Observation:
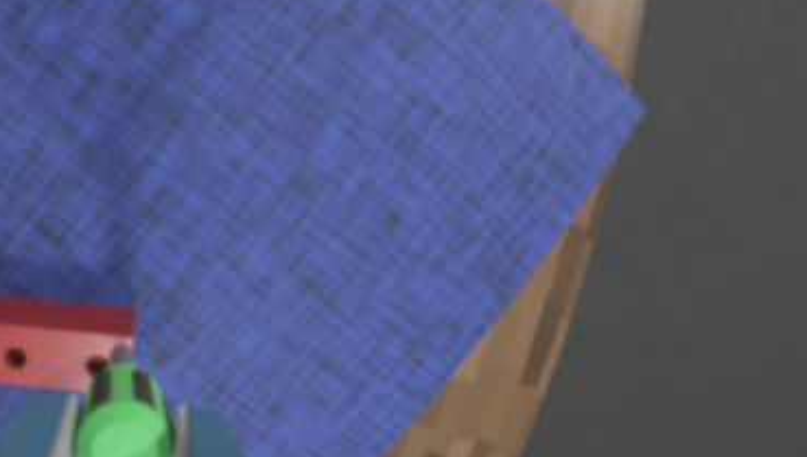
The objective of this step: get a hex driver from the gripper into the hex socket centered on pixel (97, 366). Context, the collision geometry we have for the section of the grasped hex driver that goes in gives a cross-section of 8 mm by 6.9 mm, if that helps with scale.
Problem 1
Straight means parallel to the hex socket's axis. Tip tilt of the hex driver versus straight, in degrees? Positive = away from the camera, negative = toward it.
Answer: +8°
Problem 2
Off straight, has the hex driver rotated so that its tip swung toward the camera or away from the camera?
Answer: Away from the camera
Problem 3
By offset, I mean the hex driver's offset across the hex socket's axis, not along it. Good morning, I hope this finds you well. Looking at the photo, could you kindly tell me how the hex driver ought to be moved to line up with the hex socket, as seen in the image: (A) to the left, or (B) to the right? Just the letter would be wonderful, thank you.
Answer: A
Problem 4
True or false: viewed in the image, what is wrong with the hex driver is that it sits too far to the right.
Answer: True
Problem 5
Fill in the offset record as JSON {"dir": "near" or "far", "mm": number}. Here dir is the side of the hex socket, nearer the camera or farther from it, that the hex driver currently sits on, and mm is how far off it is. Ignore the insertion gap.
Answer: {"dir": "near", "mm": 9}
